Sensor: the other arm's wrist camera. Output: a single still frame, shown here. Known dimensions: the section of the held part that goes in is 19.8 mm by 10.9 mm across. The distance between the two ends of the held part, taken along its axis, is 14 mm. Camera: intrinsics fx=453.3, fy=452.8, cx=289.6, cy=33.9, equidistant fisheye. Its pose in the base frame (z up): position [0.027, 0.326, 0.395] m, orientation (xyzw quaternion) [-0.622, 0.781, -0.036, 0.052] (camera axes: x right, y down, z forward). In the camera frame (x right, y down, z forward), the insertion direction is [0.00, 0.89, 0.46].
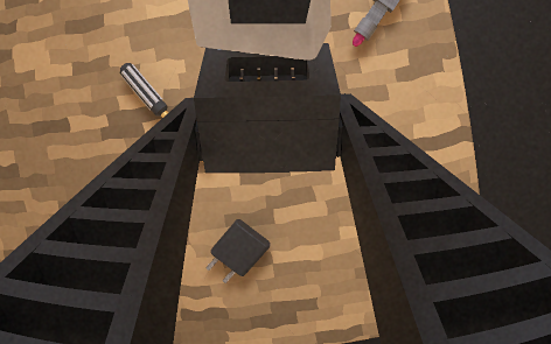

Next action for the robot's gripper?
Tilt the held part's back end 4° right and 3° to the far side, pivoting on its leading end. Twist it 21° counterclockwise, as seen from its back end. Shift the held part 3.00 cm to the far side. Then push it straight in.
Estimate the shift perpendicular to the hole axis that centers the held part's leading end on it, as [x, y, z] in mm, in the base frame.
[17.1, -1.5, -24.6]
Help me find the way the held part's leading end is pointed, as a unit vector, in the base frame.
[-0.78, 0.12, -0.61]
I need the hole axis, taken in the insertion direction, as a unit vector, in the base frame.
[-0.80, 0.20, -0.57]
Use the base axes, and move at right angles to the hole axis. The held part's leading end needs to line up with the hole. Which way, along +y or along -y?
-y
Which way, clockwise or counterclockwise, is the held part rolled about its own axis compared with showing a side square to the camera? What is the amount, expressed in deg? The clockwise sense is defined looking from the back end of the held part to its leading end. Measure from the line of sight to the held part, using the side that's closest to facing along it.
24° clockwise
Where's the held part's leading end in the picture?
[264, 36]
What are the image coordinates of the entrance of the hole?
[267, 68]
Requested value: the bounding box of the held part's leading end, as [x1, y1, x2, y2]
[194, 15, 332, 62]
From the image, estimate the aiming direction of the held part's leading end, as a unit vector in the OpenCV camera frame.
[0.07, 0.86, 0.51]
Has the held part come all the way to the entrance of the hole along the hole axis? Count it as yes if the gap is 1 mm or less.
No
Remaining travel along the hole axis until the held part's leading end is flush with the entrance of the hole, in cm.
2.47 cm
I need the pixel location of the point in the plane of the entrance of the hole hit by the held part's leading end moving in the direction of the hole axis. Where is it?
[268, 151]
